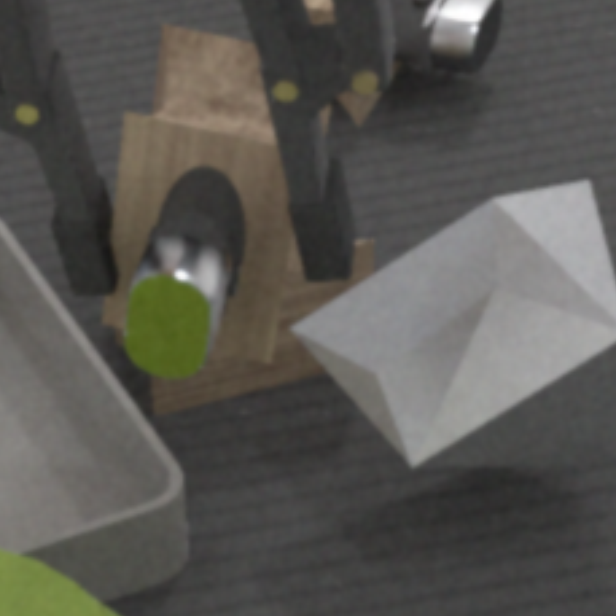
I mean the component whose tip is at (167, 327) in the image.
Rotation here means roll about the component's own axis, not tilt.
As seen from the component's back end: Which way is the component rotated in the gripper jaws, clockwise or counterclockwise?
counterclockwise
